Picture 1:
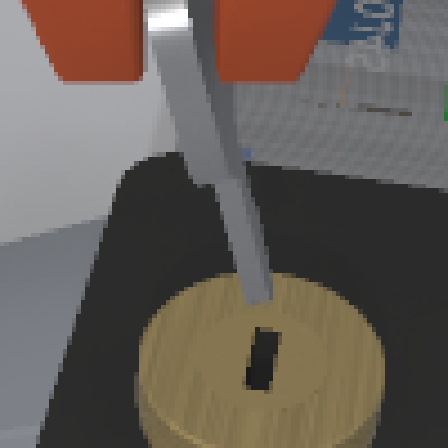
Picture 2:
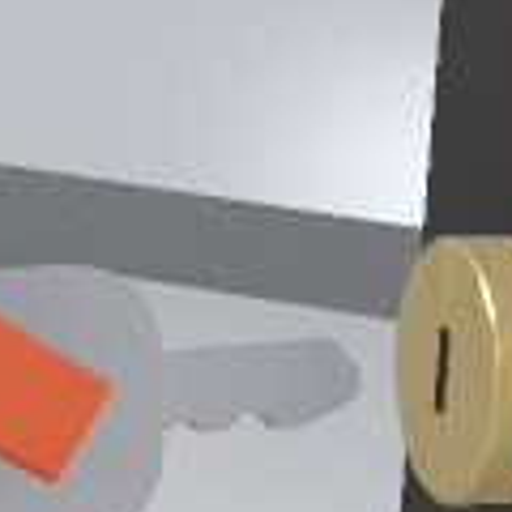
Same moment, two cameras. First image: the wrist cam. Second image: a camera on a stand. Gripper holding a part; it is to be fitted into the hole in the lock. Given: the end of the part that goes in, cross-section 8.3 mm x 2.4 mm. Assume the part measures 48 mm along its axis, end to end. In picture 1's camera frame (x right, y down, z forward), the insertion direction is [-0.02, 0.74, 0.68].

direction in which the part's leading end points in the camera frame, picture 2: [0.76, -0.01, 0.65]
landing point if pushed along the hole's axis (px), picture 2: [444, 377]
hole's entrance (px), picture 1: [262, 359]
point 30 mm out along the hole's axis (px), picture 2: [150, 378]
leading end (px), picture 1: [262, 294]

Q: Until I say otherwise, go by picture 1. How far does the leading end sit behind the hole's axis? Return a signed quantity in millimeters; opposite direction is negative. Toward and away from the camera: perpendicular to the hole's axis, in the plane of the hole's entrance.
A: 1
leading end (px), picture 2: [354, 380]
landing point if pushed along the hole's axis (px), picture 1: [256, 354]

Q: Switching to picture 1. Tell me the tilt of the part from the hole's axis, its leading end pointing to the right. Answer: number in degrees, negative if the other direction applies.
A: 14

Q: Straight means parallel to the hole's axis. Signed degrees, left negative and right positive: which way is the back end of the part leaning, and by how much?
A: -14°

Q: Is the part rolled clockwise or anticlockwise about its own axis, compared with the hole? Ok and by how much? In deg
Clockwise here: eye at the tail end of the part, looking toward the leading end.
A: 11° anticlockwise

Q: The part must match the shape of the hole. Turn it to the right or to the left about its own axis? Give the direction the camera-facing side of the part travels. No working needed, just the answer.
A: left
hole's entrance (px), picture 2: [442, 370]
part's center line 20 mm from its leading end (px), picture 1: [223, 148]

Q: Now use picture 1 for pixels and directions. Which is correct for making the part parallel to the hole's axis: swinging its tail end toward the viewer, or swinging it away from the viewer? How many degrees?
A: 0°
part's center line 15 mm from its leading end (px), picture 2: [222, 392]
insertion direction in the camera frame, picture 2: [0.89, 0.02, 0.45]

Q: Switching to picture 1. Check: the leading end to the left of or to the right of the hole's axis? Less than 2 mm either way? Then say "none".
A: none
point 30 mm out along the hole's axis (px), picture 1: [281, 151]
